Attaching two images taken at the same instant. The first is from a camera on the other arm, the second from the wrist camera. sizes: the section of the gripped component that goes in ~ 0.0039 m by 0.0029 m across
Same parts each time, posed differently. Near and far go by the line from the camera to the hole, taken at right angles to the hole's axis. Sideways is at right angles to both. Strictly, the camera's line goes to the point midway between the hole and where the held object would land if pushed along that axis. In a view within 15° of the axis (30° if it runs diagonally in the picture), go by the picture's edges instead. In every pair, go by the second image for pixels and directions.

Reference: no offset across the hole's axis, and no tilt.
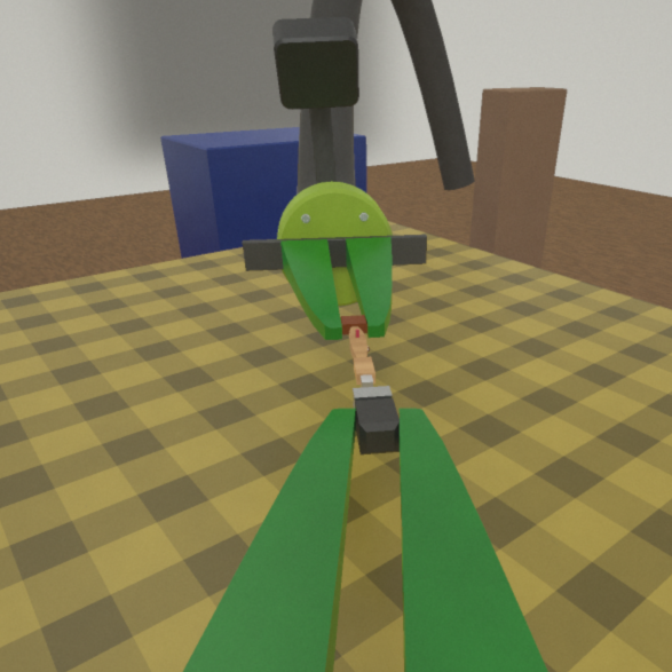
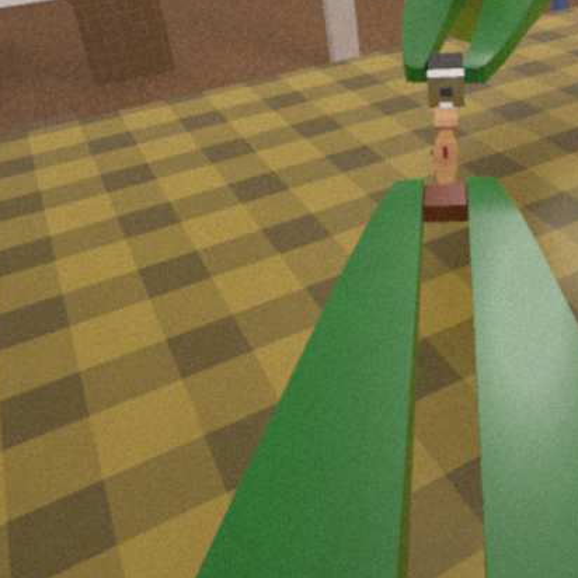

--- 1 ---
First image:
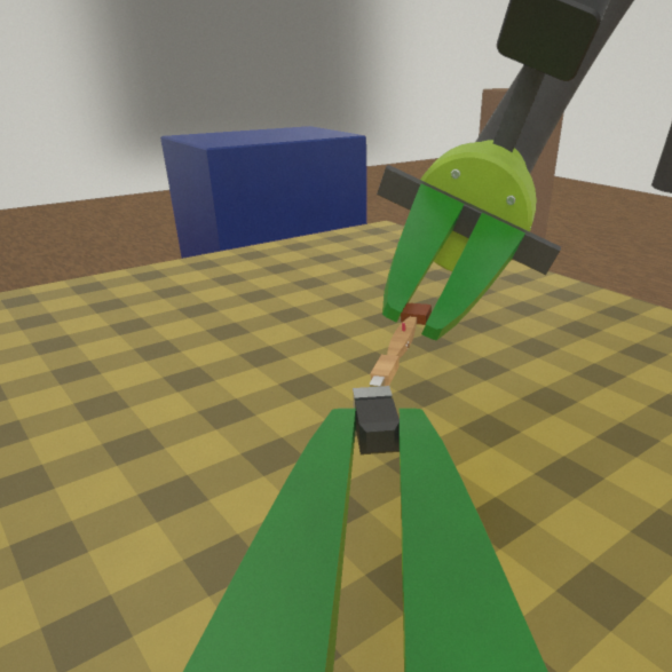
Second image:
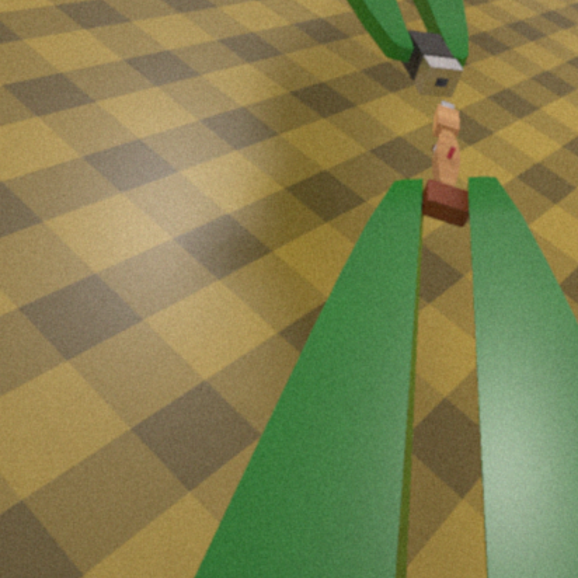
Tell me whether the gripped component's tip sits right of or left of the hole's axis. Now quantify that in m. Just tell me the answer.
0.003 m left
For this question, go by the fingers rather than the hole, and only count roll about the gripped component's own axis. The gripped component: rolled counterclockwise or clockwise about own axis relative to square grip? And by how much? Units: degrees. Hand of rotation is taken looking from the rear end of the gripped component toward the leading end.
23° clockwise
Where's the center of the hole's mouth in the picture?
[441, 82]

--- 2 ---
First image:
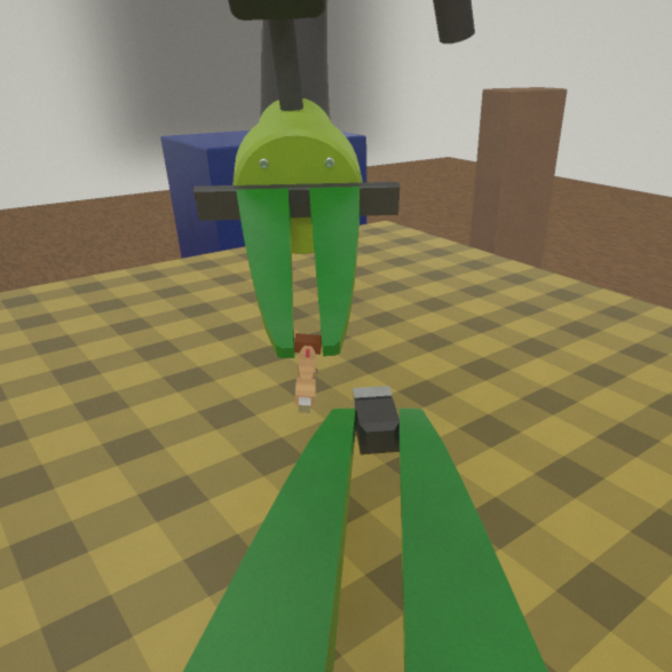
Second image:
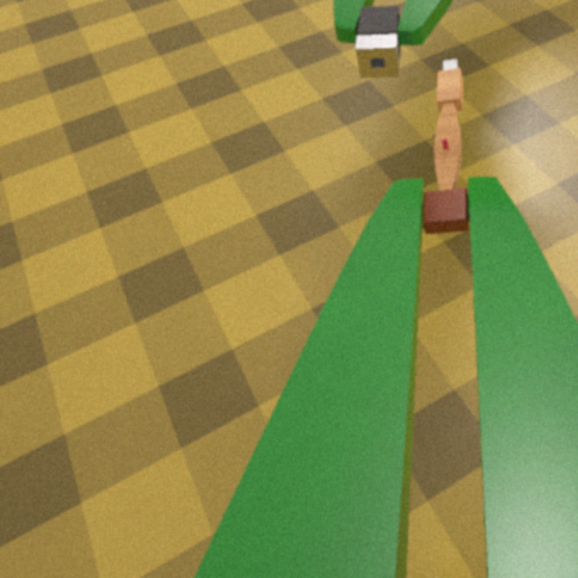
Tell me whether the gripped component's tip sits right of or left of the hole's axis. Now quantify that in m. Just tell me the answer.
0.022 m right
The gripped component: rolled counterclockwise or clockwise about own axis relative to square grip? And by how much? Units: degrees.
8° counterclockwise
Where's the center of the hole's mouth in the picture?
[377, 63]

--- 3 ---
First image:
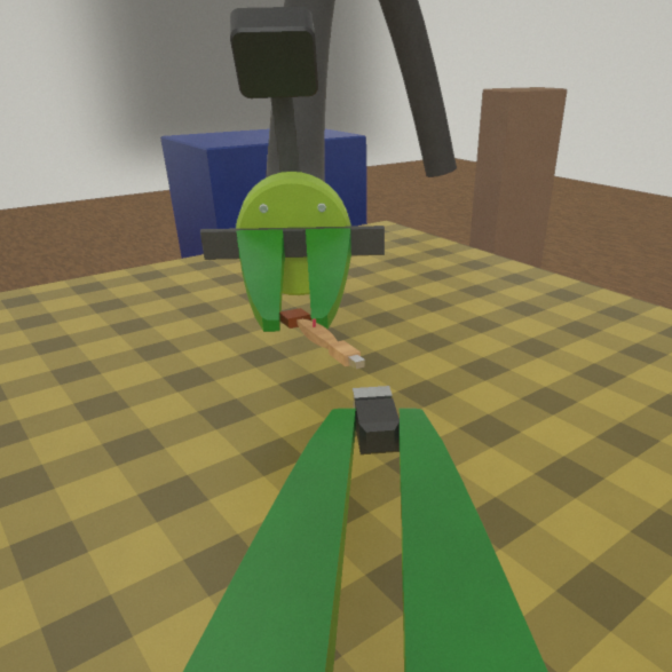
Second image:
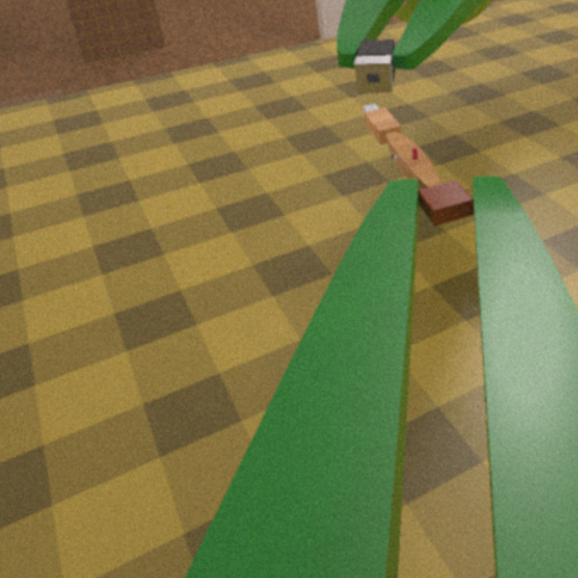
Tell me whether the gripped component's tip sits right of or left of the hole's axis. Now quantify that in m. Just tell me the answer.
0.001 m right
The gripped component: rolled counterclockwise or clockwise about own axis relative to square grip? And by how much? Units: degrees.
0°
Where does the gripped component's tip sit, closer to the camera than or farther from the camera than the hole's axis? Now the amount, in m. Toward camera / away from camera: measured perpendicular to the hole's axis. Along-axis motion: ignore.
0.001 m closer
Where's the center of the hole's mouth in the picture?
[373, 78]

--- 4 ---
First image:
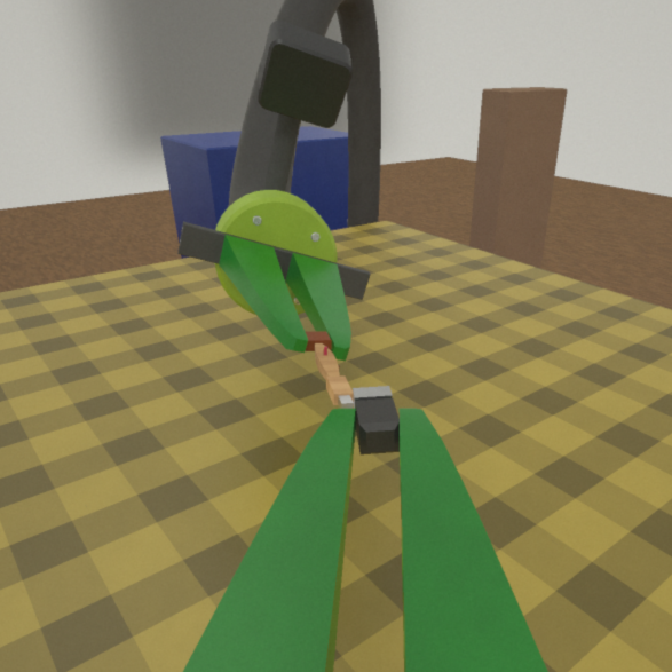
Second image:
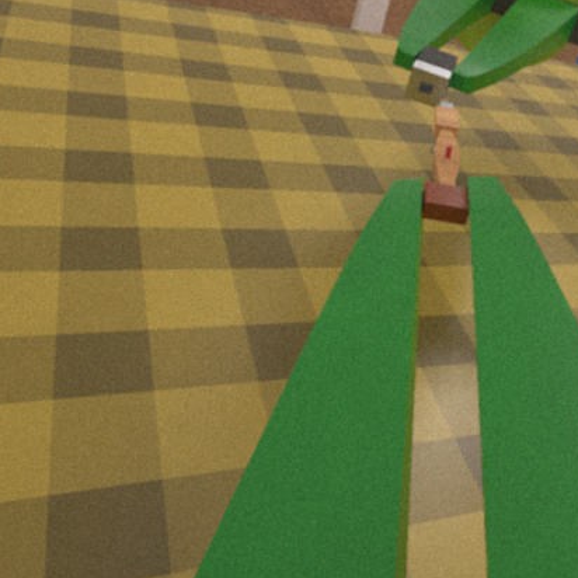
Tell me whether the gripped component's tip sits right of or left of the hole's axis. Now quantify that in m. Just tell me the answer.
0.008 m right
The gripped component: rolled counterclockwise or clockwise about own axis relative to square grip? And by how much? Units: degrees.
14° clockwise
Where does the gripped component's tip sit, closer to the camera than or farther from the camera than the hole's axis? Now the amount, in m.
0.002 m farther
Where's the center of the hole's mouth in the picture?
[426, 88]
